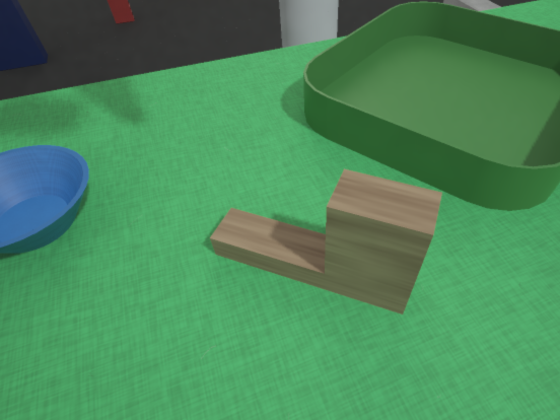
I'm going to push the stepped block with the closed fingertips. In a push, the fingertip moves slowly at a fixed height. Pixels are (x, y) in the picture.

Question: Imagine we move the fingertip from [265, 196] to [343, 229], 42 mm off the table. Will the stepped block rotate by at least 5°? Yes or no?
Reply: No
